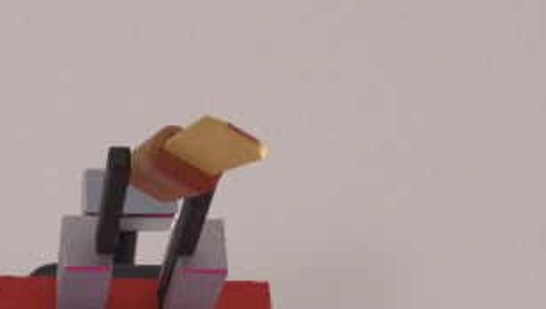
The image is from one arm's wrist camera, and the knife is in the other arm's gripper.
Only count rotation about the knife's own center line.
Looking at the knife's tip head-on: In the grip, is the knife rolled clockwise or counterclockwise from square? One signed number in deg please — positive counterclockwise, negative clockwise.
-29
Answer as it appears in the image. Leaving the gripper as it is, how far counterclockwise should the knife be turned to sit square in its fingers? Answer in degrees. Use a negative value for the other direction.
29
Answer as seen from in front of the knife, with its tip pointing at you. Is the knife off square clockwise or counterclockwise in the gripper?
Clockwise
